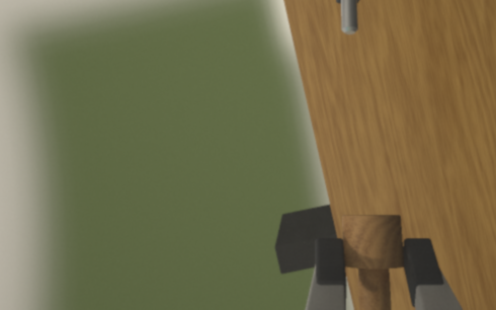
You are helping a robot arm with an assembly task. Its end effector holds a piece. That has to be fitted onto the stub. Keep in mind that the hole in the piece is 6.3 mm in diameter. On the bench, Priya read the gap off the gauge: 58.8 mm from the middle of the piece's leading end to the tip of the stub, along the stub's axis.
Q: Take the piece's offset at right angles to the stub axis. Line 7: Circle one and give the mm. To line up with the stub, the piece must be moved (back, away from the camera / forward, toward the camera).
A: Back, away from the camera, 7 mm
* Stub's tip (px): (350, 32)
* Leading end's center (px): (371, 215)
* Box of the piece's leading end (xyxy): [342, 214, 400, 215]
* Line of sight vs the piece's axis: 90°
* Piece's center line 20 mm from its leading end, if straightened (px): (374, 295)
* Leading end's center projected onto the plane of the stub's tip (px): (363, 24)
